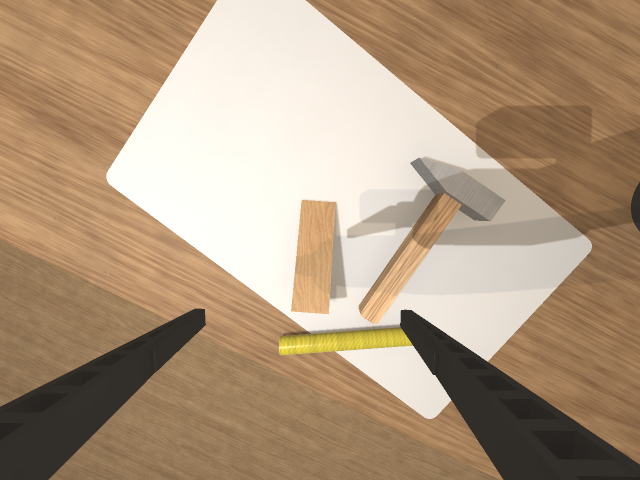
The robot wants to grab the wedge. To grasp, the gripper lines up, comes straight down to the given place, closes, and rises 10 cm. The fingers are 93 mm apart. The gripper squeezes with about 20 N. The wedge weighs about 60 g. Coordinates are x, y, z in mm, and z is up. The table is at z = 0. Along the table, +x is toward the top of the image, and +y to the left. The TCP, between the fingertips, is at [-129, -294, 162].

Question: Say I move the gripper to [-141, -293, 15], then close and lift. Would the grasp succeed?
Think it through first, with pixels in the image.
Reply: Open fingertips: [272, 268] and [355, 268]
Their height above the table: 15 mm
Way in: clear.
The fingers overlap it by 16 mm from their tips.
Width at the pads: 38 mm
Once gripped, the pads press on it head-on.
Weight: about 60 g
Center of mass: [313, 267], 1 mm horizontally from the middle of where it's gripped
The pads can hold that.
Answer: Yes

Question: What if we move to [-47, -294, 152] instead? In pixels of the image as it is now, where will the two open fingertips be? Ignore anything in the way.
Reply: [206, 145] and [399, 144]

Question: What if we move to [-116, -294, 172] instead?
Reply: [191, 296] and [409, 297]
